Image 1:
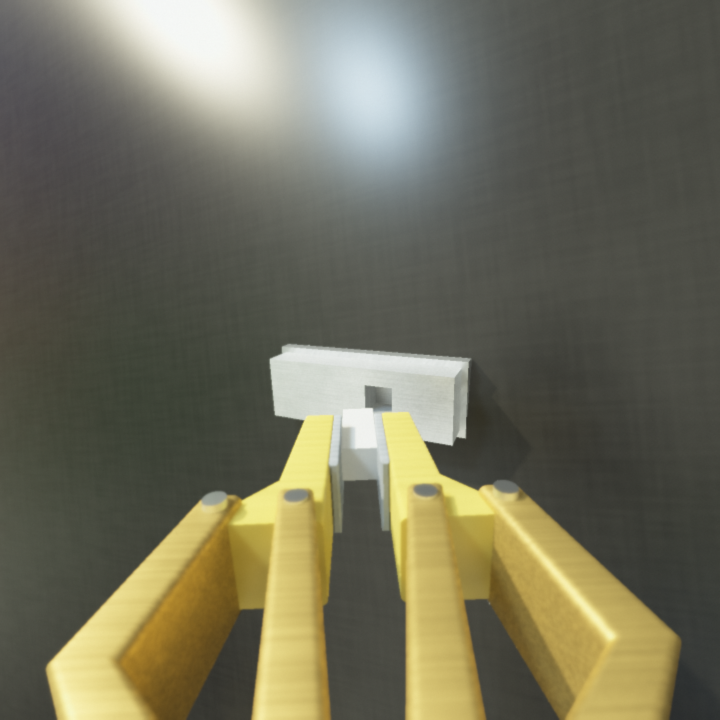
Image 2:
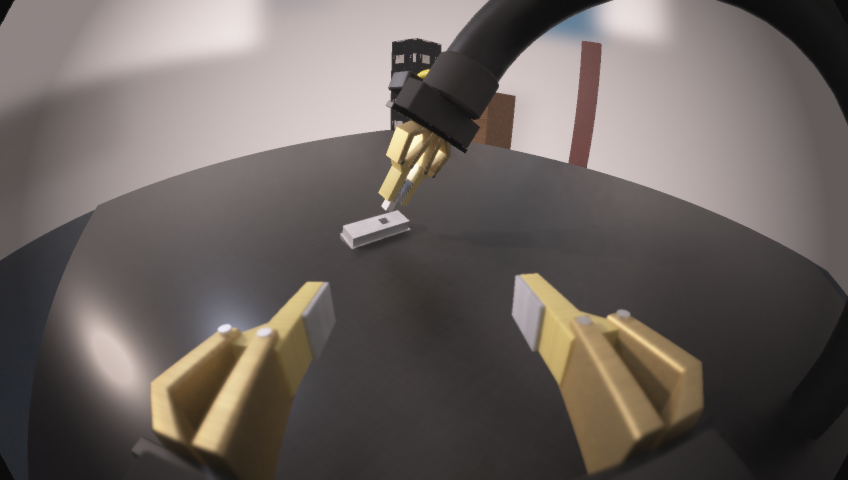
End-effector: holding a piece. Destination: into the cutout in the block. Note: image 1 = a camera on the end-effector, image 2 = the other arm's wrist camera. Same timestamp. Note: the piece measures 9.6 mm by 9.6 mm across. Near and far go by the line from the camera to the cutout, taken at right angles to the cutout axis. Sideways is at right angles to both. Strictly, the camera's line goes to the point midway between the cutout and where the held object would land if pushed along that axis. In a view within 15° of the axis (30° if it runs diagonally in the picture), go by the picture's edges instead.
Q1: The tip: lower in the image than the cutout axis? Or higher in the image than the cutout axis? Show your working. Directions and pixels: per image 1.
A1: Tip at (358, 422), cutout at (378, 400)
Gap along the axis ≈ 17.4 mm
Pushed straight in, it lands at (378, 404)
Its miss has a component of 2.6 px down in the image
Scale that way ≈ 2.7 px/mm
Offset = 2.6 / 2.7 = 1.0 mm
Answer: Lower

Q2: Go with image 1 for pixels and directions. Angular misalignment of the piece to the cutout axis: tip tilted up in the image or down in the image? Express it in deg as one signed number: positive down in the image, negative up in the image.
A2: -18

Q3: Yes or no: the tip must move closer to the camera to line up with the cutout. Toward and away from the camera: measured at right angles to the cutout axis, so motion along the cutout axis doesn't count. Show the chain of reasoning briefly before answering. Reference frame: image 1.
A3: Image 1: tip at (358, 422), cutout at (378, 400)
Image 2: tip at (386, 209), cutout at (384, 220)
Let g be the gap along the axis, d the offset away from image 1's camera, and s the offset downward in image 1
s ≈ 1.0 mm
In image 1 it looks 9.8 mm out along the axis: 0.51 g + 0.86 d - 0.01 s = 9.8
In image 2 it looks 13.5 mm out along the axis: 0.82 g - 0.57 d - 0.08 s = 13.5
Solving: g = 17.3 mm, d = 1.1 mm
Answer: Yes

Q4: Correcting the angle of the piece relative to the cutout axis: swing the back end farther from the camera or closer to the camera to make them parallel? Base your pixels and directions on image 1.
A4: Farther
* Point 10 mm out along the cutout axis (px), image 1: (367, 410)
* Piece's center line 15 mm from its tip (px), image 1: (358, 443)
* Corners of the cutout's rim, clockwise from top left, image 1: (364, 384), (391, 388), (392, 416), (365, 412)
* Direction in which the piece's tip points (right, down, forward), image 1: [-0.02, -0.27, 0.96]
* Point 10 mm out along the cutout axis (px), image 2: (385, 213)
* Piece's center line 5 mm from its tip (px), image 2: (388, 205)
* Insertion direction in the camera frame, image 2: [-0.18, 0.77, 0.61]
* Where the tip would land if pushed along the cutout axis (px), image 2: (384, 221)
